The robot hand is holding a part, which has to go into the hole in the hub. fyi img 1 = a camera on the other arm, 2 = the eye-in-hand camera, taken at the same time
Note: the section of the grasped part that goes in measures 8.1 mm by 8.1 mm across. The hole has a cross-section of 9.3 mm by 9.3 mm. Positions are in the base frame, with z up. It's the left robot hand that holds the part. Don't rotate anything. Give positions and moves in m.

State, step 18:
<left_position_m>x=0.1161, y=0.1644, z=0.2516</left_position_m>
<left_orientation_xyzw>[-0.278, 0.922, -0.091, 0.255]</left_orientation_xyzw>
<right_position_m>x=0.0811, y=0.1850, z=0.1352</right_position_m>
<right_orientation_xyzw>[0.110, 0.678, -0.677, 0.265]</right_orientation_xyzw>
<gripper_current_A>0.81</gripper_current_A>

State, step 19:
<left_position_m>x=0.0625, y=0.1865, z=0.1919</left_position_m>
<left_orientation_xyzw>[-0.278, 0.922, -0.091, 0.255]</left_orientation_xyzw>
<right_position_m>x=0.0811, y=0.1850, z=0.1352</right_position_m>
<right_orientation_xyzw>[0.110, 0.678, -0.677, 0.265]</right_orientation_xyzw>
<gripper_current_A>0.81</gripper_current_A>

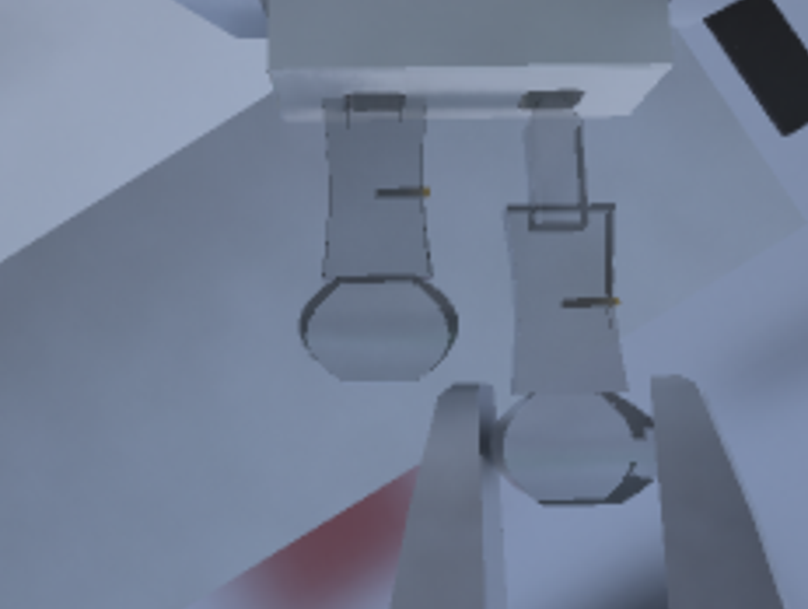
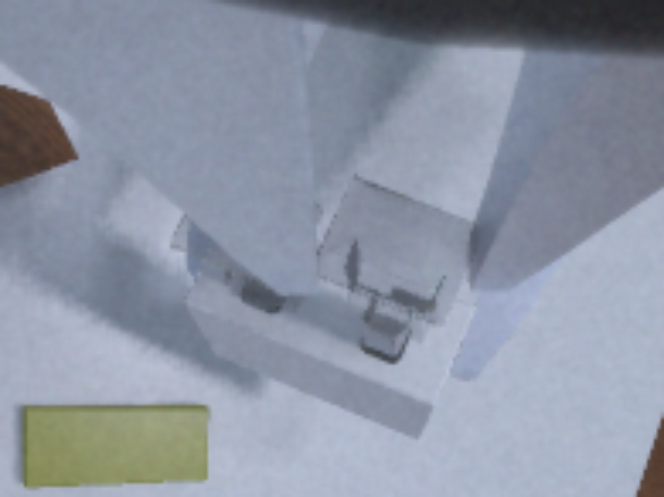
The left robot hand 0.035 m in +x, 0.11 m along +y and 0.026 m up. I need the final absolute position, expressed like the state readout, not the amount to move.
x=0.0975, y=0.2965, z=0.2179
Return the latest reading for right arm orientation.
[0.110, 0.678, -0.677, 0.265]
